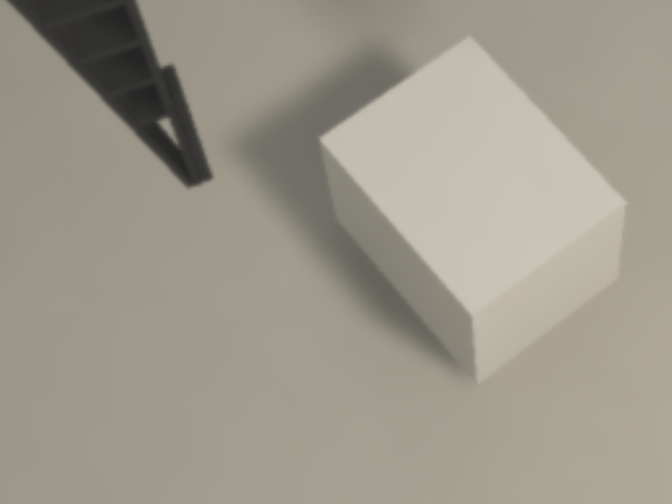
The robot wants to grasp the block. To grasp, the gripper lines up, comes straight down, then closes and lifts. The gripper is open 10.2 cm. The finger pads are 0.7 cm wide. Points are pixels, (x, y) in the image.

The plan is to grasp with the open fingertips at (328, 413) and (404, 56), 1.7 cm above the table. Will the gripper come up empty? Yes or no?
Yes
